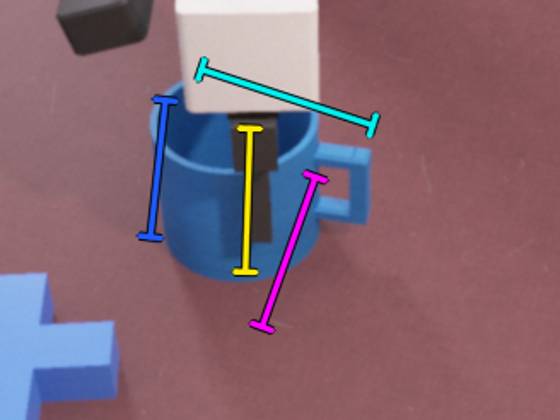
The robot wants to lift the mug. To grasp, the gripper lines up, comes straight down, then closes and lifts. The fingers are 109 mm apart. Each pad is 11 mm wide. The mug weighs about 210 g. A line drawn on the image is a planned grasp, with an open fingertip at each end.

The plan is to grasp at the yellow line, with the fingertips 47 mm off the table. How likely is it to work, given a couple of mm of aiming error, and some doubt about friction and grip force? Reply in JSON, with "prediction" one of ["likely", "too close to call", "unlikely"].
{"prediction": "likely"}
